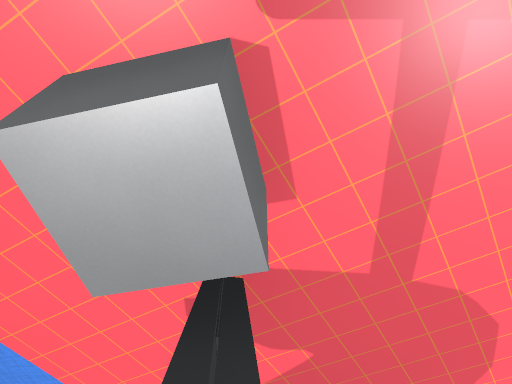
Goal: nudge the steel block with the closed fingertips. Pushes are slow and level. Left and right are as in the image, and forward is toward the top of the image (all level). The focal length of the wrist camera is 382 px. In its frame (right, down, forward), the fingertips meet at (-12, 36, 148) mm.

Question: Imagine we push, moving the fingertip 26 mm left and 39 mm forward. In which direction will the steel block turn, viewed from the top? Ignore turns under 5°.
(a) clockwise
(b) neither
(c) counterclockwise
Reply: a
